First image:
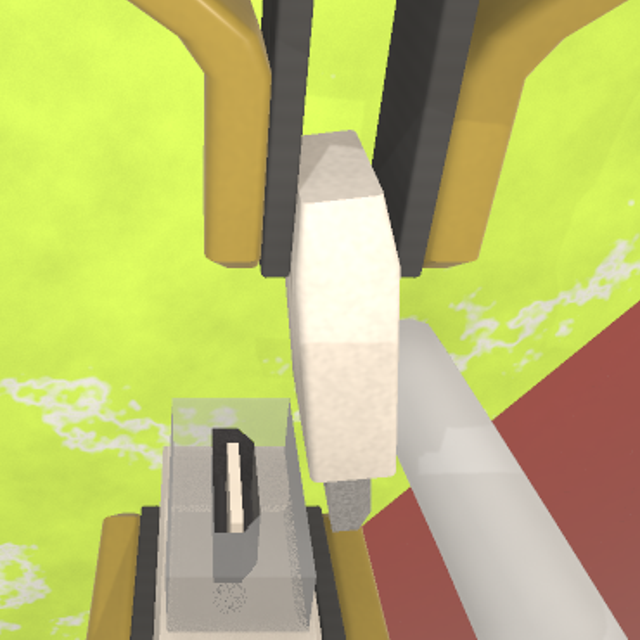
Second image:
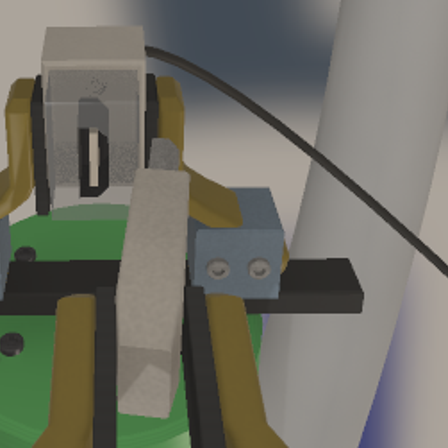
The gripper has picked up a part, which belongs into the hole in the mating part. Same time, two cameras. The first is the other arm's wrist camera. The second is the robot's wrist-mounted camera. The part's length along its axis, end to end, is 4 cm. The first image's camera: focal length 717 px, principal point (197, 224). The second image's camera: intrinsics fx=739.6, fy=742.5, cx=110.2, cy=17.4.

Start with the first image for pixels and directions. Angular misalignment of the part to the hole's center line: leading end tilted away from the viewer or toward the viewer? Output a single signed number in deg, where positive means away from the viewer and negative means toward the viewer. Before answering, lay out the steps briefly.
If it were straight, the part would be seen about 40° from end-on
It's seen about 39° from end-on
Its tail end leans 40 - 39 = 1° toward the viewer, so its leading end points away from the viewer
Final answer: 1

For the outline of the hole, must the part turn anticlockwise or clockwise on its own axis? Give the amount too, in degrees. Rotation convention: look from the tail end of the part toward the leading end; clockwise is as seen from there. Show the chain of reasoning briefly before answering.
Across its leading end, its midline runs from (322, 478) to (362, 475)
Matched to the hole, that would run from (322, 478) to (362, 475)
So it's rolled about 0°
Final answer: 0°

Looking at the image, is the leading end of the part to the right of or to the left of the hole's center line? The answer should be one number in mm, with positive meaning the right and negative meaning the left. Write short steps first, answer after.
Leading end at (342, 476), hole at (235, 476)
Gap along the axis ≈ 1.1 mm
Pushed straight in, it lands at (341, 483)
Its miss has a component of 106.5 px to the right
Scale that way ≈ 8.85 px/mm
Offset = 106.5 / 8.85 = 12.0 mm
Final answer: 12.0
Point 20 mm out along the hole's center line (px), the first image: (240, 343)
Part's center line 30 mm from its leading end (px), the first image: (334, 260)
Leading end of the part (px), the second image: (165, 171)
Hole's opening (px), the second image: (93, 163)
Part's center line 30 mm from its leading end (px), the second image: (150, 316)
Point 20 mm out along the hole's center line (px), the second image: (90, 250)
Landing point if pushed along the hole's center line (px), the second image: (164, 167)
